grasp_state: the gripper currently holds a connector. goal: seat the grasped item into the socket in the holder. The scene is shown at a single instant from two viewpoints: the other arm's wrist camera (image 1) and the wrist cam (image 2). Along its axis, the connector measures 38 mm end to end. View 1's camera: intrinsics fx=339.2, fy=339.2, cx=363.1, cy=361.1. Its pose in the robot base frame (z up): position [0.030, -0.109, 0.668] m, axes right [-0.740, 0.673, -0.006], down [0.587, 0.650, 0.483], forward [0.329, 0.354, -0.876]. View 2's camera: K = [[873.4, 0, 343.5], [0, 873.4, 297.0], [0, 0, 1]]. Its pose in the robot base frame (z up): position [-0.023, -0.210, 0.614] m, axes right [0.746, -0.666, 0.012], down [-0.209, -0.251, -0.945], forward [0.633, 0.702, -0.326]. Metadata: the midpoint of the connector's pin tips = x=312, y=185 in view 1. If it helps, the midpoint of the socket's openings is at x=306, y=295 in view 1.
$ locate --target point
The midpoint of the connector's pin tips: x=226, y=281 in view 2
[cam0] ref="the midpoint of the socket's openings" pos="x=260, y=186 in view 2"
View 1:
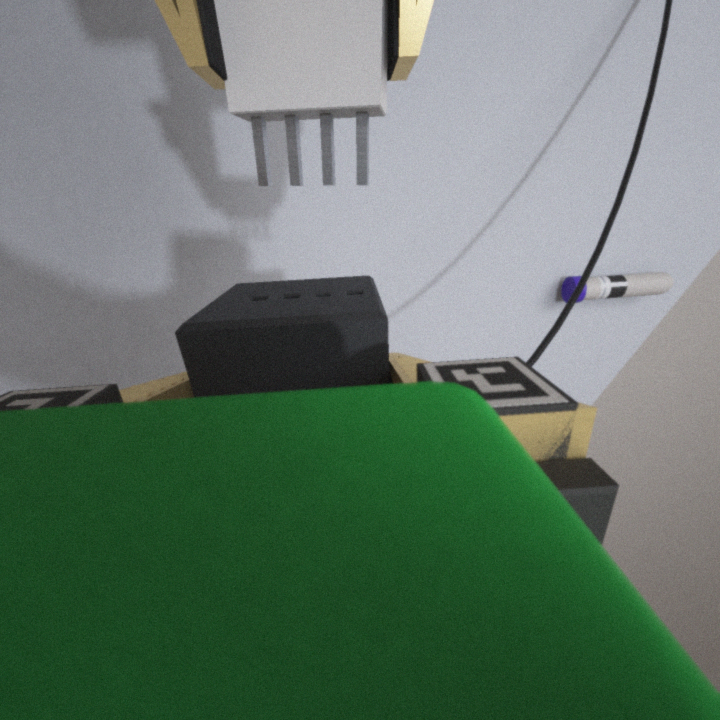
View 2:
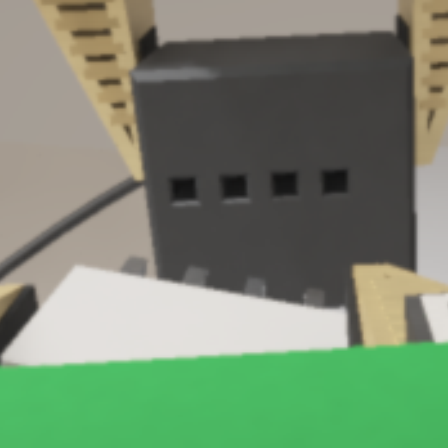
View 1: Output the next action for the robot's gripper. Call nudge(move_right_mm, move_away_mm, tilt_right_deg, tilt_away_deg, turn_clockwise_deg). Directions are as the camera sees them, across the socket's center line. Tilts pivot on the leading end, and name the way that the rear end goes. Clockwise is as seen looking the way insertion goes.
nudge(-4.5, -5.6, -3, 0, -13)
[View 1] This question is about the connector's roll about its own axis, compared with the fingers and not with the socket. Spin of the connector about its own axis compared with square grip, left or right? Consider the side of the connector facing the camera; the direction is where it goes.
Left
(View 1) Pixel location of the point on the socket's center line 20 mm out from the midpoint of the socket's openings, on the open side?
x=295, y=208
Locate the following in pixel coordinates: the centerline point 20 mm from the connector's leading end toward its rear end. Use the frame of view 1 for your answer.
x=306, y=79
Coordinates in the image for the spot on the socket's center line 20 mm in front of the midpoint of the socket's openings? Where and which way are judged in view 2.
x=253, y=226
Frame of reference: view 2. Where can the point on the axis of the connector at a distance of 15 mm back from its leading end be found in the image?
x=210, y=328
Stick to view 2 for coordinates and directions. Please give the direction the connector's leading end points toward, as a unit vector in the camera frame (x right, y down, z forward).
[0.01, -0.39, 0.92]
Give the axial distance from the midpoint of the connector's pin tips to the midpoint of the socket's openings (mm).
24.6
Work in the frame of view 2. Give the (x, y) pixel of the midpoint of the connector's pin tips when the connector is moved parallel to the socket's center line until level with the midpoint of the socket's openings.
x=239, y=224
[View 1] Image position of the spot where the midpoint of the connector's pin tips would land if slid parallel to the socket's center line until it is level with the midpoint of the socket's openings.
x=323, y=288
